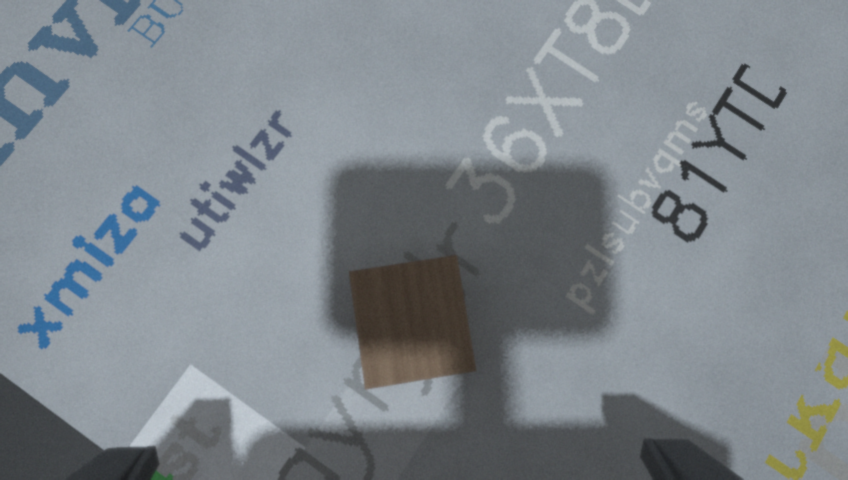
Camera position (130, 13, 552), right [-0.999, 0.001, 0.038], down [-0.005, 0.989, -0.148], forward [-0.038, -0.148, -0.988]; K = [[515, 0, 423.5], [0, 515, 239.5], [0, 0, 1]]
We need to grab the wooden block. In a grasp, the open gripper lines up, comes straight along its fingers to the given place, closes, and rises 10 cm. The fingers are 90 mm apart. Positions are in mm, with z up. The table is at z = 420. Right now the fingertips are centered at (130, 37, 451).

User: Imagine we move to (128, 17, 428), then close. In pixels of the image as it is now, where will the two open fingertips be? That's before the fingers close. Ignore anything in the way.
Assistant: (222, 335) and (601, 333)

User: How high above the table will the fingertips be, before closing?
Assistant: 8 mm

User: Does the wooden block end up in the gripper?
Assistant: Yes.

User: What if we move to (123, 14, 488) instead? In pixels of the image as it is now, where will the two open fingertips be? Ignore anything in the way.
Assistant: (90, 333) and (817, 328)
